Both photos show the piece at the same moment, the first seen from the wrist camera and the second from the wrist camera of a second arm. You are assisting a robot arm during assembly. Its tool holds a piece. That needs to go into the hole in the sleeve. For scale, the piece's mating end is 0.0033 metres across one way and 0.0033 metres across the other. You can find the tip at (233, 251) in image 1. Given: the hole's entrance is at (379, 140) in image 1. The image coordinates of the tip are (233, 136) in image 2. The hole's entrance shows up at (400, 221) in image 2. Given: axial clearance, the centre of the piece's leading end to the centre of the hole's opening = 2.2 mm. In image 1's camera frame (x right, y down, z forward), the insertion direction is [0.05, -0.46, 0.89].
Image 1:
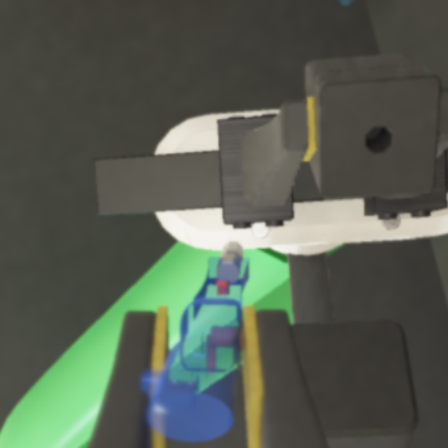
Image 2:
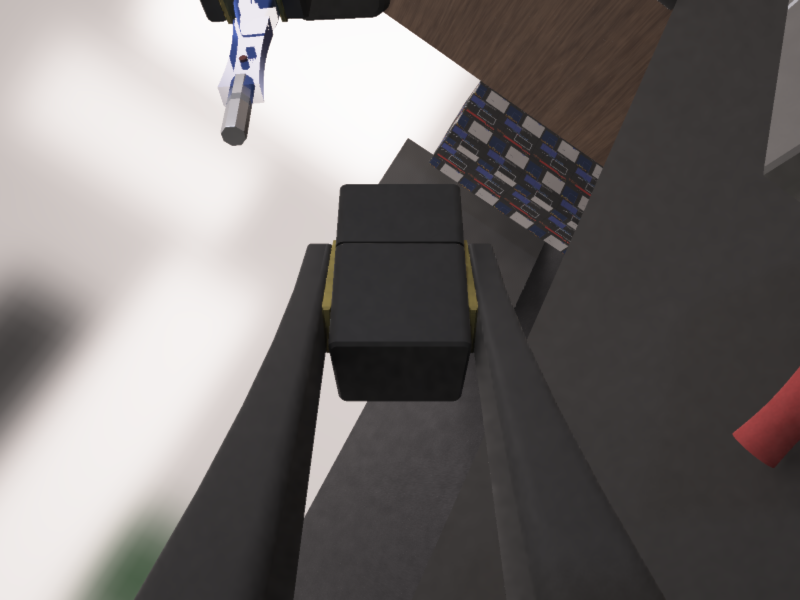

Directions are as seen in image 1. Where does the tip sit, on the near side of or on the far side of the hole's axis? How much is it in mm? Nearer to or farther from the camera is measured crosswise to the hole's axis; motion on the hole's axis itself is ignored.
far side, 9 mm
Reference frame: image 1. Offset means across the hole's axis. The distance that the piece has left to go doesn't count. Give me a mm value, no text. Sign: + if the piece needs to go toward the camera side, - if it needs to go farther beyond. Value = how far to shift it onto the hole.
9
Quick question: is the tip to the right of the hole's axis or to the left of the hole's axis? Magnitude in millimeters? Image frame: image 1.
left, 26 mm
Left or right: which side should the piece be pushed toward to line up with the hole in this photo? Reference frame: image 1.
right
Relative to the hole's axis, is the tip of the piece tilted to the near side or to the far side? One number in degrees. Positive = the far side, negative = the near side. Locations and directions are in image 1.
6
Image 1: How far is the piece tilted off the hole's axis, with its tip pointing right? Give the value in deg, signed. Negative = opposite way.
2
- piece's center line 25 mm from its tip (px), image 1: (220, 298)
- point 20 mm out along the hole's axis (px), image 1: (404, 174)
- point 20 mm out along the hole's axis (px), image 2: (400, 133)
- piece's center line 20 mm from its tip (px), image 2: (247, 58)
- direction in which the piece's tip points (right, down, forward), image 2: [0.06, 0.78, -0.62]
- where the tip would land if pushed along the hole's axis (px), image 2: (231, 147)
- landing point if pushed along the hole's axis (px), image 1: (233, 246)
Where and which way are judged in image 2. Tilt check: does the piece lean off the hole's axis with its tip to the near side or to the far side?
near side
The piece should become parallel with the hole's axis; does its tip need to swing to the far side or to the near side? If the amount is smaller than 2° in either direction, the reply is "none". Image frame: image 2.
far side
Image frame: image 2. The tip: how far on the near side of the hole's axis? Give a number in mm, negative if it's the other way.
11
